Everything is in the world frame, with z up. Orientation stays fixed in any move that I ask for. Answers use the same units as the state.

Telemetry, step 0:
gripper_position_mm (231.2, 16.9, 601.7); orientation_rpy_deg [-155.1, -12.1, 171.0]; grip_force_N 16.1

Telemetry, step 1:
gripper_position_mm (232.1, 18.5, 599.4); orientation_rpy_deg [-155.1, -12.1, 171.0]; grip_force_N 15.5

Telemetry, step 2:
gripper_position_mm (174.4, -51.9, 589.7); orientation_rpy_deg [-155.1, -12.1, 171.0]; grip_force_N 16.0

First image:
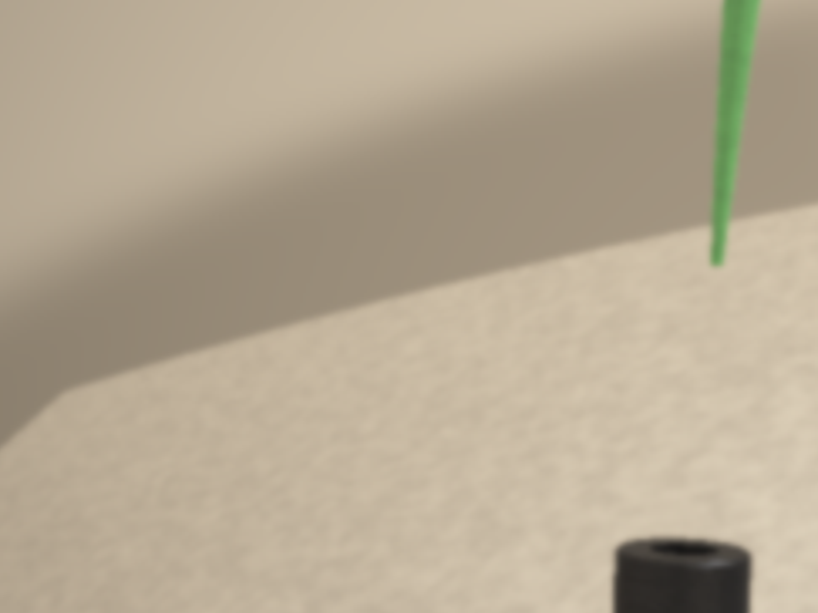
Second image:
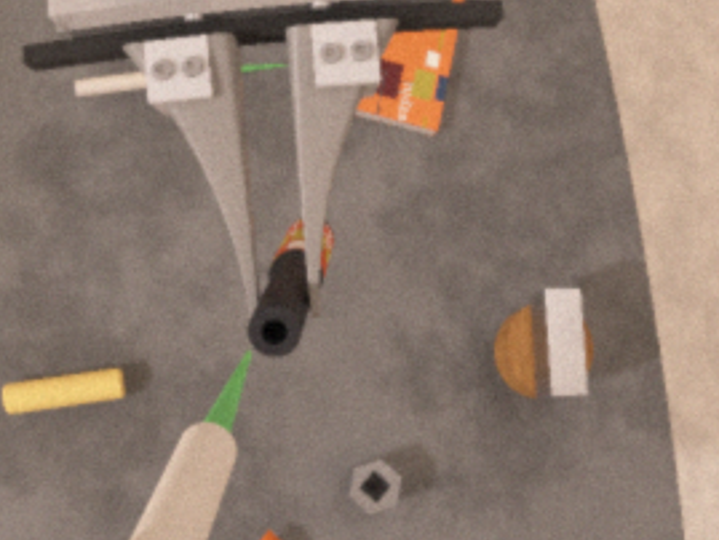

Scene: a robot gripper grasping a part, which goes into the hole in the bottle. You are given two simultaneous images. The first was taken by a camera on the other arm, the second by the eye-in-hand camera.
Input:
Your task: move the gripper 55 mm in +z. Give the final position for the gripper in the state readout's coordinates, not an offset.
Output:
(174.4, -51.9, 644.7)
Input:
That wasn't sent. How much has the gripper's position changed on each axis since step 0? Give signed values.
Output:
(-56.8, -68.8, -12.0)
